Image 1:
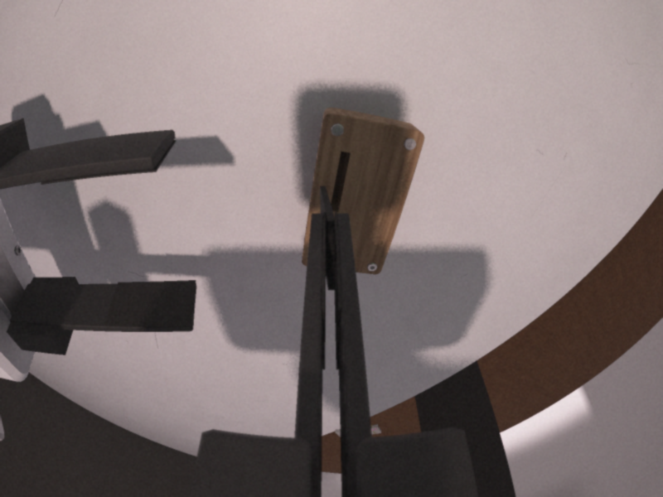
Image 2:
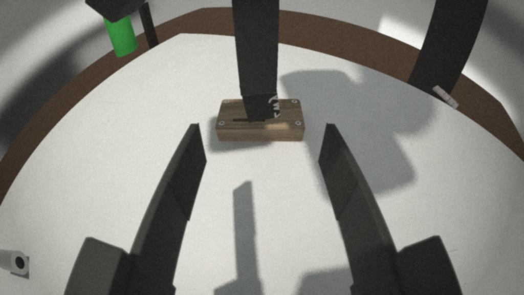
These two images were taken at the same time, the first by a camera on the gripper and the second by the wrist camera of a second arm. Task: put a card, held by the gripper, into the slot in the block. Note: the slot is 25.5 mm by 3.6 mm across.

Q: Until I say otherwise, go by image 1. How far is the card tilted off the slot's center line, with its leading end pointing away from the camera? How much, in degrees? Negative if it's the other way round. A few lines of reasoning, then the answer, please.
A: If it were straight, the card would be seen about 30° from end-on
It's seen about 23° from end-on
Its tail end leans 30 - 23 = 7° nearer to the camera, so its leading end points further from the camera
So: +7

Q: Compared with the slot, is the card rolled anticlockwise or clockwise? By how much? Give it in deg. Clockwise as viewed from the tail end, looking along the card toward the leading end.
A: anticlockwise, 9°

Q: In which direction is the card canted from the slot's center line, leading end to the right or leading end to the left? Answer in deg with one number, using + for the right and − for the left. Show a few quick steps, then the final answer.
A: Leading end at (323, 215)
30 mm back along its center line: (330, 254)
If it were straight, that would be at (321, 265)
The difference has a component of 9.4 px to the right
At about 3.33 px/mm, that's 9.4 / 3.33 = 2.8 mm
Its tail end leans asin(2.8 / 30) = 5° that way, so its leading end points to the left
So: -5

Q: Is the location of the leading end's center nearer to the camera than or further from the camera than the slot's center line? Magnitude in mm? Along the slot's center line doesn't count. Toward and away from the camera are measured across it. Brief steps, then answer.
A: Image 1: leading end at (323, 215), slot at (339, 183)
Image 2: leading end at (264, 119), slot at (248, 119)
Let g be the gap along the axis, d the offset away from image 1's camera, and s the offset to the right in image 1
s ≈ -6.7 mm
In image 1 it looks 11.9 mm out along the axis: 0.41 g + 0.91 d + 0.07 s = 11.9
In image 2 it looks -0.4 mm out along the axis: 0.73 g + 0.04 d + 0.69 s = -0.4
Solving: g = 5.2 mm, d = 11.3 mm
So: further, 11.3 mm

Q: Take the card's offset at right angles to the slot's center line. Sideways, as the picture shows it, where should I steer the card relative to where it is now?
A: Further right
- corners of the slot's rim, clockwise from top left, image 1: (340, 151), (350, 152), (338, 212), (329, 210)
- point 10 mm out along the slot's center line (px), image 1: (340, 194)
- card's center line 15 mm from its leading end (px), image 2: (261, 102)
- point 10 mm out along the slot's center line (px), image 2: (247, 110)
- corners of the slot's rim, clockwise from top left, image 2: (232, 118), (264, 118), (264, 121), (232, 121)
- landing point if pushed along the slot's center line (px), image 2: (264, 123)
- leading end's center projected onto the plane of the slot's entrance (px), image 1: (323, 209)

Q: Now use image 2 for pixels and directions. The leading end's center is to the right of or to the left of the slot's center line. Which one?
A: right

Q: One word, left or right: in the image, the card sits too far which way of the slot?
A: right

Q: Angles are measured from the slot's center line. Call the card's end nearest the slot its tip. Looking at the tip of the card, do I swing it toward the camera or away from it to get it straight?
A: Away

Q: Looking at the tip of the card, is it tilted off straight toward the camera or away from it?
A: Toward
